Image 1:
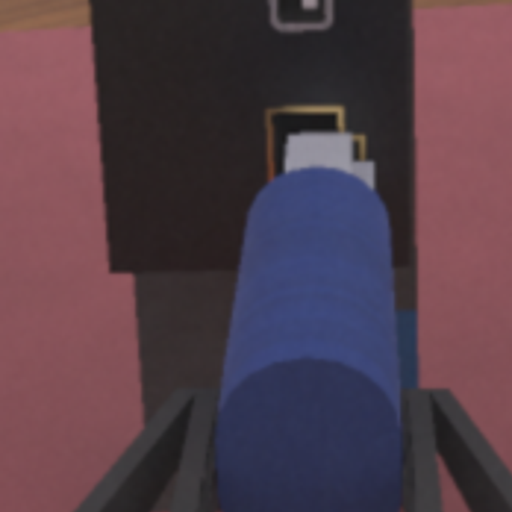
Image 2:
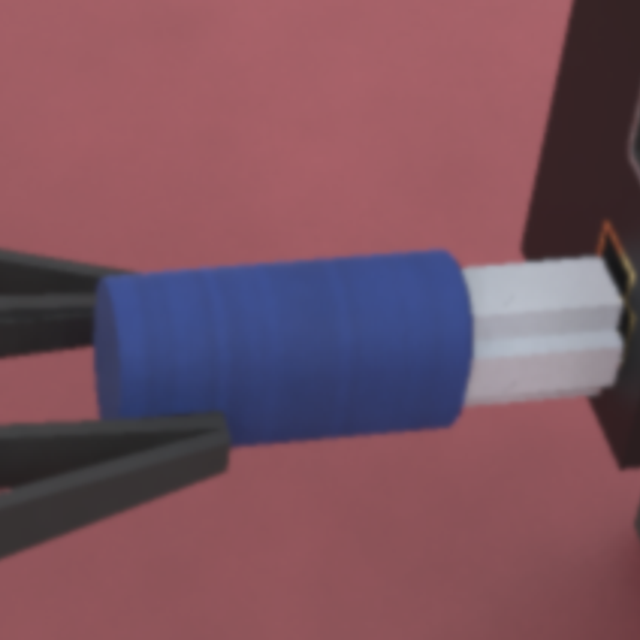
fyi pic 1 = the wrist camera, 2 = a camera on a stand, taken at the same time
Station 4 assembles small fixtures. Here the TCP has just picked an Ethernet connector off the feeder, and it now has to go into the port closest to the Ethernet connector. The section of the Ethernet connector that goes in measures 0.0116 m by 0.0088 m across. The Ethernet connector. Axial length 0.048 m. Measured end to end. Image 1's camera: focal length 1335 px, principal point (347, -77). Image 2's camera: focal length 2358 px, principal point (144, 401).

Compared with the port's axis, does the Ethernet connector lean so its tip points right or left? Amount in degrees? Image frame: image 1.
0 degrees
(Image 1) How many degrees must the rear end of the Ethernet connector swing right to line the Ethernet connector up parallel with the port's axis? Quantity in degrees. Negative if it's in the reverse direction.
0
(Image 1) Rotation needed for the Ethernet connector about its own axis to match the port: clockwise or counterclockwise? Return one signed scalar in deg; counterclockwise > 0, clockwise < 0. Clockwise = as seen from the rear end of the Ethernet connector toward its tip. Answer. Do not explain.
0
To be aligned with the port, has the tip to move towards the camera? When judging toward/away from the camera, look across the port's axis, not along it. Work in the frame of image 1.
yes
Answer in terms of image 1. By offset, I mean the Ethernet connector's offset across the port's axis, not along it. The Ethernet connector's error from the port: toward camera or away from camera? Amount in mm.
Away from camera, 1.8 mm.
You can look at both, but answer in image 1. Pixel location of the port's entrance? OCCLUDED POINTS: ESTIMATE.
(306, 165)
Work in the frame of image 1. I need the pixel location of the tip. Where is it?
(321, 184)
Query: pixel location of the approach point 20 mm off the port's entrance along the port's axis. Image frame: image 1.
(300, 255)
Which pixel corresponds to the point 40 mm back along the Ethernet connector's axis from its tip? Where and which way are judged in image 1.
(312, 404)
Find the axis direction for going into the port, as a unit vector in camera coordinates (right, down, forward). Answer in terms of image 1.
[0.00, -0.24, 0.97]
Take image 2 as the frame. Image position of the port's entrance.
(607, 299)
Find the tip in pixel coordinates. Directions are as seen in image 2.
(601, 326)
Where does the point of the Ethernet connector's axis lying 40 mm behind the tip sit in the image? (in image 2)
(189, 361)
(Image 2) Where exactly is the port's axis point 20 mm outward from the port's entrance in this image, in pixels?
(404, 316)
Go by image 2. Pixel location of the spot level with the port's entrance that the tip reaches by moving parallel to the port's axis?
(608, 325)
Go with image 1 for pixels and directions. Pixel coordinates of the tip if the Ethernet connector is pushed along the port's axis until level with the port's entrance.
(321, 181)
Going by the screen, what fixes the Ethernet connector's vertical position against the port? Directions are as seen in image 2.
Bring it higher
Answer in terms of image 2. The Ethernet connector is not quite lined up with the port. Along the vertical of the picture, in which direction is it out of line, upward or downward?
Downward
